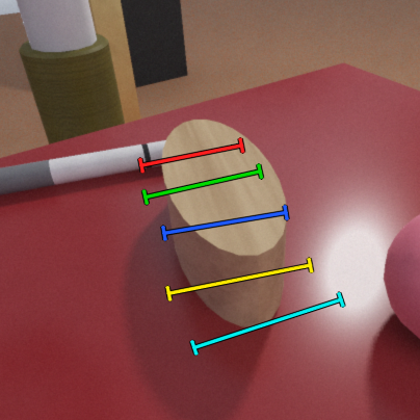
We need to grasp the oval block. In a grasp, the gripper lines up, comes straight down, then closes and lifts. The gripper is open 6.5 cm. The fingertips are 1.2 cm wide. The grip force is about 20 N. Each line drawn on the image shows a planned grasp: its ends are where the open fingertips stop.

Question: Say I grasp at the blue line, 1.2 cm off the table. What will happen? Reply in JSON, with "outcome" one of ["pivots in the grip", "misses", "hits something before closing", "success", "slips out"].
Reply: {"outcome": "success"}
